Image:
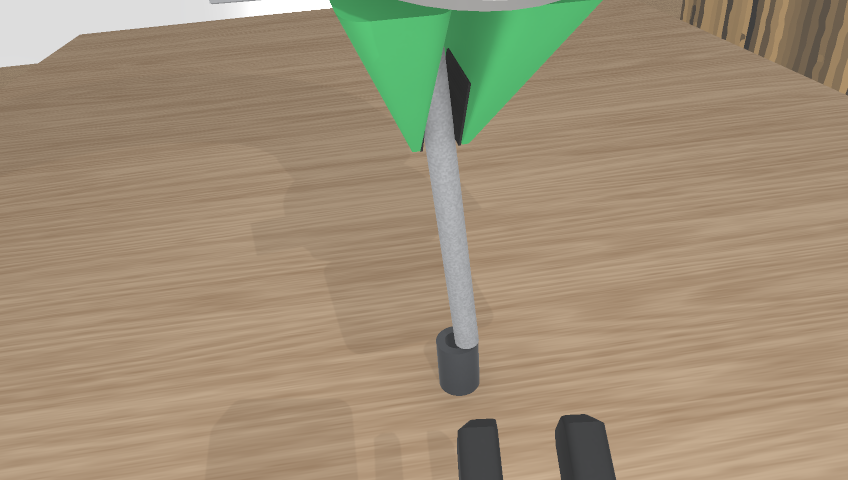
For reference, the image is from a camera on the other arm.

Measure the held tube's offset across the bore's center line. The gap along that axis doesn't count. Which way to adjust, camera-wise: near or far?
Far.

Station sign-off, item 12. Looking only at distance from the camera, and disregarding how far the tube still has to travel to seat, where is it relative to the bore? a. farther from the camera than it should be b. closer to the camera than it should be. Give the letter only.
b

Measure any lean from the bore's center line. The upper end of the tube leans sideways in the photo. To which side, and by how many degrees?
Left, 4°

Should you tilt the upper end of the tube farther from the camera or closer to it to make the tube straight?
farther

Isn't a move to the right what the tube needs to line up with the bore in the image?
No

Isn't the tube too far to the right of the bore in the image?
Yes

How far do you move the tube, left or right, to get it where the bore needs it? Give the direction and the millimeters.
3.8 mm left
